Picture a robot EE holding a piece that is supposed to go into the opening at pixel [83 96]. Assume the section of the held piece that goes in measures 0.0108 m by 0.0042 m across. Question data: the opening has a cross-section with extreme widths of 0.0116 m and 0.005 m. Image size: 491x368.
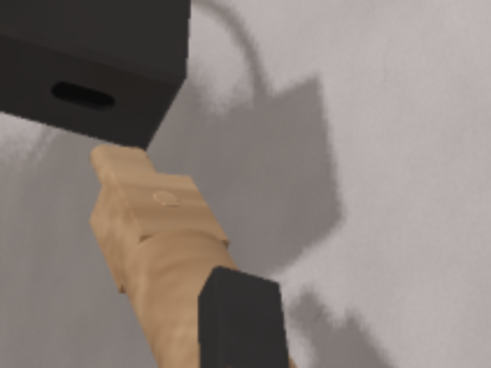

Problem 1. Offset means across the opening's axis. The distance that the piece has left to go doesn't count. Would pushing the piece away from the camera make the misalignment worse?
Yes
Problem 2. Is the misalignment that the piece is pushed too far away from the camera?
Yes
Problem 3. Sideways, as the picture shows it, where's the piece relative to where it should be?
Too far right
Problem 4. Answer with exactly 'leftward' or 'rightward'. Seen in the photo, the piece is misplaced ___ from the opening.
rightward
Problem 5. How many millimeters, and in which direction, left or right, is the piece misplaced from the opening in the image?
7.4 mm, right
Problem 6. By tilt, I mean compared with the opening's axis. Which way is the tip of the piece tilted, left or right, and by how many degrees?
Left, 20 degrees
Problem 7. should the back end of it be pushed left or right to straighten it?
left
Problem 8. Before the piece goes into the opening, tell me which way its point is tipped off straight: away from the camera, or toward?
Away
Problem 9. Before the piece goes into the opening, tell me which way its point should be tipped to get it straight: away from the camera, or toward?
Toward
